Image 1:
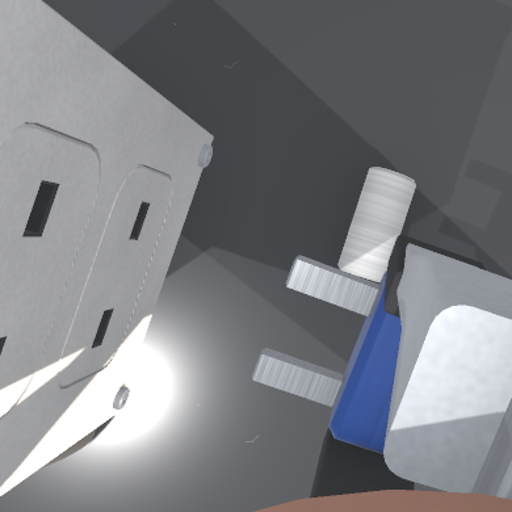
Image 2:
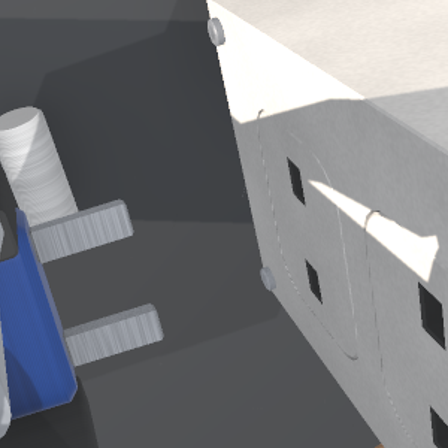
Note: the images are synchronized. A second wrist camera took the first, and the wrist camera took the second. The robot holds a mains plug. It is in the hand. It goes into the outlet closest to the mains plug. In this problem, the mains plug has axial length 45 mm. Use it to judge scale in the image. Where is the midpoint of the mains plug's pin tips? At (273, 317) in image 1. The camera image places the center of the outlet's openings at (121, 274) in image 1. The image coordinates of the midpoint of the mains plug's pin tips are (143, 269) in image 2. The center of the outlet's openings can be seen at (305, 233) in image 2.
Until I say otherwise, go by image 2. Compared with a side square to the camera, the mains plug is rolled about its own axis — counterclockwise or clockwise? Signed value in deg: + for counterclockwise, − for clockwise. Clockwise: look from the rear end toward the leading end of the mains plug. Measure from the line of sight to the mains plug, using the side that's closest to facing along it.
-21
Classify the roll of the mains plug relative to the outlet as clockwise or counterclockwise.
counterclockwise
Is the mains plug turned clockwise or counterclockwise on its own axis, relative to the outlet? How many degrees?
counterclockwise, 13 deg
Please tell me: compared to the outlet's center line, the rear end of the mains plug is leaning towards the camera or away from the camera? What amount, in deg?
towards, 1 deg
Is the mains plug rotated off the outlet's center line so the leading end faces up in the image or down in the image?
down
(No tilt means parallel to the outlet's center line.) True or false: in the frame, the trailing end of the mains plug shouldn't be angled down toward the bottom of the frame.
False
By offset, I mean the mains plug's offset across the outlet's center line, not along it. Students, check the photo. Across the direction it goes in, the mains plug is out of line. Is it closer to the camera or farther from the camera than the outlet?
Farther
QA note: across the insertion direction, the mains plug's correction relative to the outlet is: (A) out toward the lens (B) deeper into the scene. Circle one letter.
A
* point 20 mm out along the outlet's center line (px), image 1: (222, 307)
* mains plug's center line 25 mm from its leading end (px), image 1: (385, 356)
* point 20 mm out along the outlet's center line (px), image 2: (201, 269)
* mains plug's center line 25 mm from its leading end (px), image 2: (18, 308)
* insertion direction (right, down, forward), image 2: [0.95, -0.33, -0.02]
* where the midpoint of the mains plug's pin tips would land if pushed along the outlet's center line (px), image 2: (291, 219)
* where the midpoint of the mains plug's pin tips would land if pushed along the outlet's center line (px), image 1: (132, 271)
